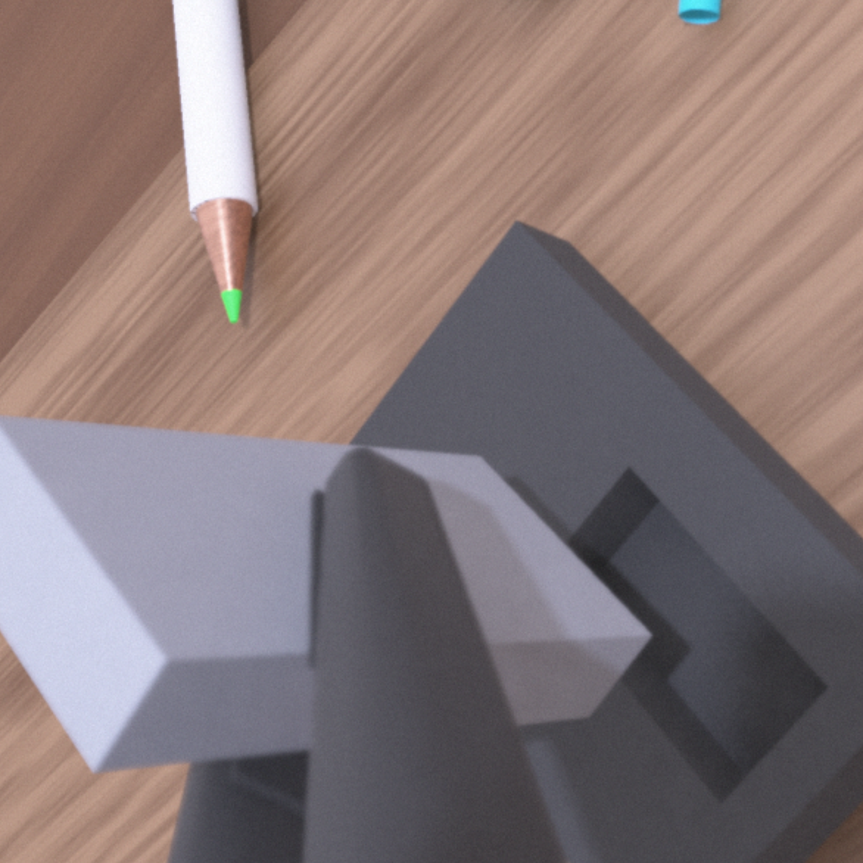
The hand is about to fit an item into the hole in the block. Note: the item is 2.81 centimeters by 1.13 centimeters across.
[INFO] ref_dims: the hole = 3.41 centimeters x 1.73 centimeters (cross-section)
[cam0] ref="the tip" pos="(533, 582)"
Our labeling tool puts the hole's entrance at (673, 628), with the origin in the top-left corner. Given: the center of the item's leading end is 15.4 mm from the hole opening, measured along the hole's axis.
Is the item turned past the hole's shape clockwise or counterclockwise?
counterclockwise
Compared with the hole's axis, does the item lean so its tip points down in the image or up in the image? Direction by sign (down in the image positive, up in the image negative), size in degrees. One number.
-6
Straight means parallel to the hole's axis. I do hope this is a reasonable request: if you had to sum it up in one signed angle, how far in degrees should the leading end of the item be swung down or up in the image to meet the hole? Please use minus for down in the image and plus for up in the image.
-6°
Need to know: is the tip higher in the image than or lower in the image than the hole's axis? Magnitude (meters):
higher, 0.002 m
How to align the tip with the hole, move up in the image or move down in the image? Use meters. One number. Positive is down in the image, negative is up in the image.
0.002
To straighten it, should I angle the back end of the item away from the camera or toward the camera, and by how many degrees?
Away from the camera, 3 degrees
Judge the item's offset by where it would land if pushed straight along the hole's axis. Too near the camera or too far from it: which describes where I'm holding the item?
Too far from it.
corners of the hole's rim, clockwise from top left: (629, 466), (828, 687), (720, 804), (538, 576)
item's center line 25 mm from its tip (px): (384, 583)
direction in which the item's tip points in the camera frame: [0.66, 0.10, 0.75]
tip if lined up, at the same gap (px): (592, 615)
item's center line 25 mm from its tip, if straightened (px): (378, 555)
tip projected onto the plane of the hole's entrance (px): (615, 596)
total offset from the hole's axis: 0.008 m
